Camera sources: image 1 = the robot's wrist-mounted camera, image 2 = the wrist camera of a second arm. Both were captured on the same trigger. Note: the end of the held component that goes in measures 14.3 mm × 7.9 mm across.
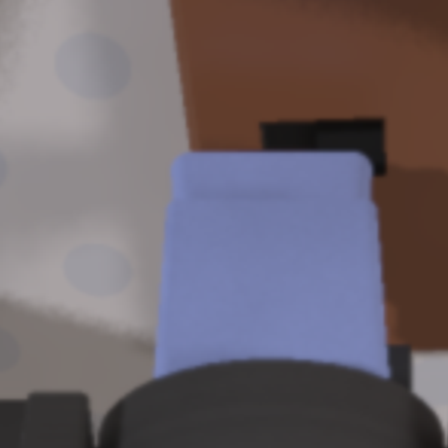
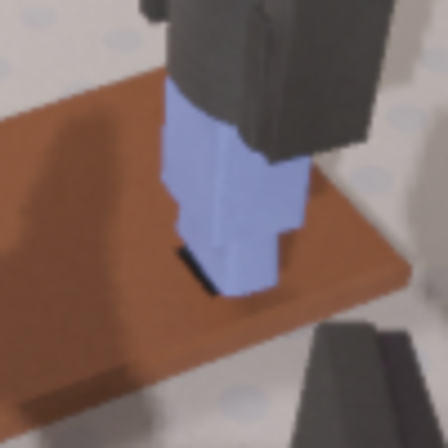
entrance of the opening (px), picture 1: (323, 149)
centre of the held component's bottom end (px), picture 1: (271, 162)
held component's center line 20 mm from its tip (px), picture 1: (271, 276)
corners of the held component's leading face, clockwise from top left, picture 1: (243, 149), (299, 149), (299, 174), (243, 174)
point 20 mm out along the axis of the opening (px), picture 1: (319, 254)
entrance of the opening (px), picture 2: (210, 266)
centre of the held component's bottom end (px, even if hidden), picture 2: (224, 275)
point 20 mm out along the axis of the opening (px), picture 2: (215, 187)
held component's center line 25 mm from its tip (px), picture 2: (234, 168)
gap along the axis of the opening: 3 mm
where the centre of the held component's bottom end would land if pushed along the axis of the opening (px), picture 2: (224, 287)
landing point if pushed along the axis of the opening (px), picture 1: (272, 146)
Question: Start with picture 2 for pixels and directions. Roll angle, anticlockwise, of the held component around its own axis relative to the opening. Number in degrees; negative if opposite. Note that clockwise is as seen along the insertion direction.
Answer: -5
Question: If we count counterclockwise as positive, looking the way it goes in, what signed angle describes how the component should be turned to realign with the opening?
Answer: 5°
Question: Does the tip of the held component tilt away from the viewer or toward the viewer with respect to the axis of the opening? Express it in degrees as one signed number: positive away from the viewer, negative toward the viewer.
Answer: -4
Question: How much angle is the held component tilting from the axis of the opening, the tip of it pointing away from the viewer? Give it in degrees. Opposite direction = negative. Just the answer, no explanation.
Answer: -4
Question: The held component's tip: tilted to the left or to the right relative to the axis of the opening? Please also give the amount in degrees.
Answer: 1° left
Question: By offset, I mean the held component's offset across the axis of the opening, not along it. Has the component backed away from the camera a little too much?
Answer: No
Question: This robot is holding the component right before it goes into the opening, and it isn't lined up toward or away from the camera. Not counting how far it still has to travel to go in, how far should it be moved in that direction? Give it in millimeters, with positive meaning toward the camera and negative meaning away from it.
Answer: -6 mm
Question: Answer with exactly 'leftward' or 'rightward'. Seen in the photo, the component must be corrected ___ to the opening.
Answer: leftward
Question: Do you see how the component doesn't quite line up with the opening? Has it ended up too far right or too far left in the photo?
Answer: It's ended up too far right.
